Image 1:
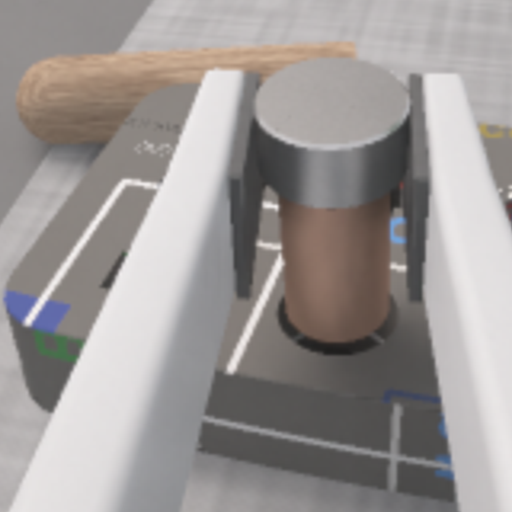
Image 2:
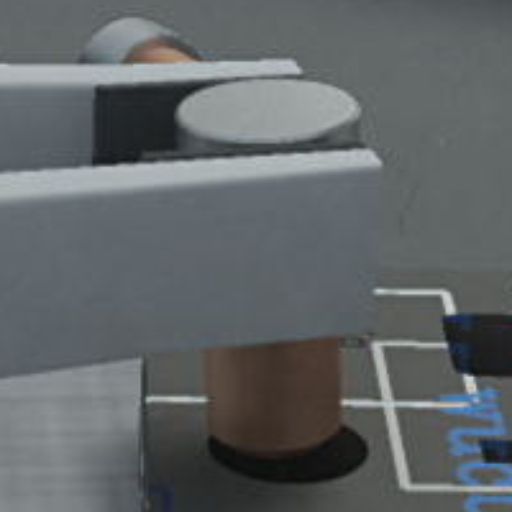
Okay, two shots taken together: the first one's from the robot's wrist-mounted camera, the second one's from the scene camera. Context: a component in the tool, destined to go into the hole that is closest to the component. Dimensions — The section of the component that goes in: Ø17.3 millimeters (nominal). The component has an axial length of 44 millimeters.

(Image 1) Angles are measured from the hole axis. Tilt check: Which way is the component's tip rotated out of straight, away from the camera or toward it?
The tip is rotated 4° away from the camera.
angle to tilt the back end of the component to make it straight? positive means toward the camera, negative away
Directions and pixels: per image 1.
-4°
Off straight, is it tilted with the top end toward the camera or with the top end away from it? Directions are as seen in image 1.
Top toward
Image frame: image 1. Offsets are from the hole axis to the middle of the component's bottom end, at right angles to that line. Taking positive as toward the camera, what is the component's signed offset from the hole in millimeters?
+1.9 mm
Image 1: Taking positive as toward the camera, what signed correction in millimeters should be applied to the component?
-1.9 mm
